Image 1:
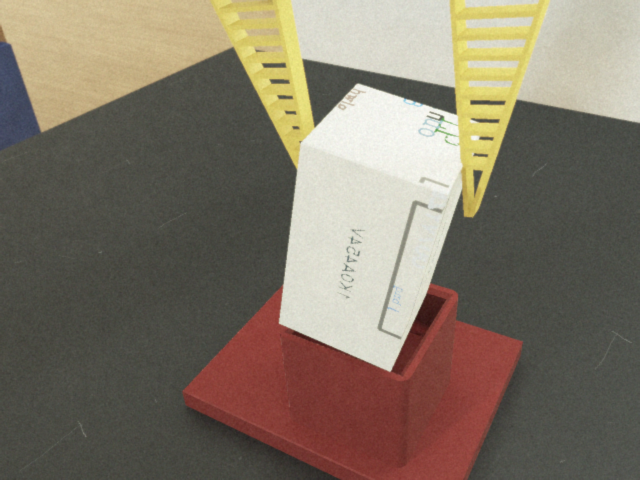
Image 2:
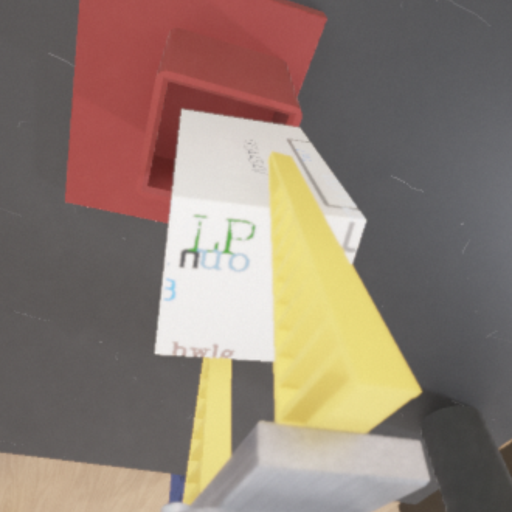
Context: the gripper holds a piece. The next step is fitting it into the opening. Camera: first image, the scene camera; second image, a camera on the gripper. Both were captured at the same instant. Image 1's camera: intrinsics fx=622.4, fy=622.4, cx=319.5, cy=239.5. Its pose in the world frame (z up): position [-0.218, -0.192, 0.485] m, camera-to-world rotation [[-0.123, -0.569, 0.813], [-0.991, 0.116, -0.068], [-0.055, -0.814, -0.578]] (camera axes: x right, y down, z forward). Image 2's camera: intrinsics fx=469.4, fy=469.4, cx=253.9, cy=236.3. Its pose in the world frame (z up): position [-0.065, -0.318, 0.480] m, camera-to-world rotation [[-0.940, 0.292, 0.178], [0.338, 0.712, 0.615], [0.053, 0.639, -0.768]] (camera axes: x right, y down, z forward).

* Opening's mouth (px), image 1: (370, 312)
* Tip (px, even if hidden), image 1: (355, 308)
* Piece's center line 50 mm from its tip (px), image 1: (378, 214)
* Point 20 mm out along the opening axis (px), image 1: (370, 275)
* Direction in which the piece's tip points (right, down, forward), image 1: [-0.12, 0.75, 0.65]
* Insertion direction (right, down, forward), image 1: [0.06, 0.81, 0.58]
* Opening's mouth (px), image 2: (215, 154)
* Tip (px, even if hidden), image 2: (232, 174)
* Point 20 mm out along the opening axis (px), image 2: (214, 180)
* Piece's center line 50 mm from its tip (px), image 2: (243, 230)
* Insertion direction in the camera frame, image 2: [-0.05, -0.64, 0.77]
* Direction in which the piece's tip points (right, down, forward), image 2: [-0.11, -0.47, 0.87]
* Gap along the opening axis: 8 mm
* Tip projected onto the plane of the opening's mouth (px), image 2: (232, 164)
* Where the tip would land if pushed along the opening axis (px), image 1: (356, 322)
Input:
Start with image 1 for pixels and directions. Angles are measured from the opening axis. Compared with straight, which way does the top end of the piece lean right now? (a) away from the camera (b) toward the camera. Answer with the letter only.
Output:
b
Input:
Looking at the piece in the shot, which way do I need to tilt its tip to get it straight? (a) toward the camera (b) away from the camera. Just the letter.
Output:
a
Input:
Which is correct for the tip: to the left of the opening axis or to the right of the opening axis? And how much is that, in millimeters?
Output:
Left, 6 mm
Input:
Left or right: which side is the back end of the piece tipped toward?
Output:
Right
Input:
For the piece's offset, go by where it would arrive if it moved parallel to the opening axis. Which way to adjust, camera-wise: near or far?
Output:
Far.
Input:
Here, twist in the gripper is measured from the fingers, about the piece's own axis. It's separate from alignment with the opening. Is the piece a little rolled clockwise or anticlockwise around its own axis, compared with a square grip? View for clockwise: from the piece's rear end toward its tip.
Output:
Anticlockwise
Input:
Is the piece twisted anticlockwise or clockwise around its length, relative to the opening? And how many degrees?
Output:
Anticlockwise, 6°
